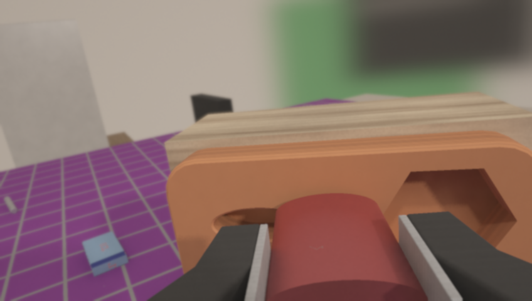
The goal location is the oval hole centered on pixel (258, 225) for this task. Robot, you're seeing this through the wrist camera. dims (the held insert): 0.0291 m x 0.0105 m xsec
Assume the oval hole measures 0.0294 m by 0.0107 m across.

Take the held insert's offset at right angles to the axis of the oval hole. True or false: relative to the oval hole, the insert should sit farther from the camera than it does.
True

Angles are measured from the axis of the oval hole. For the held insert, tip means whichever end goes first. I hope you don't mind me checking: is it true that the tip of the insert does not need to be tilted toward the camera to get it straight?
No

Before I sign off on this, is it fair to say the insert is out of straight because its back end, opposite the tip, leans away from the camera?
No

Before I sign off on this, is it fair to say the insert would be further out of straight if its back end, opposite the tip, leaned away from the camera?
No

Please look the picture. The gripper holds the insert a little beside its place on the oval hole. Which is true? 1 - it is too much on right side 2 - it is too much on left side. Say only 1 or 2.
1

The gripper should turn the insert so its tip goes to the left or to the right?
So the tip goes to the right.

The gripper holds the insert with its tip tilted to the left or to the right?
The tip is tilted to the left.

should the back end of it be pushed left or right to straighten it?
left
